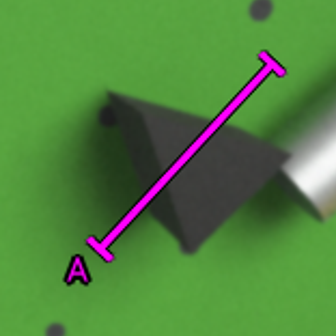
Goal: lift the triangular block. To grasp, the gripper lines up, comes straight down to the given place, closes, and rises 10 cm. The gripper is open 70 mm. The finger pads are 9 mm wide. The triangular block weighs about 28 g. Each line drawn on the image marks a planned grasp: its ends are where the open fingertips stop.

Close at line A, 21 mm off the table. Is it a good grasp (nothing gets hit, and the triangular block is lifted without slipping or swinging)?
Yes.
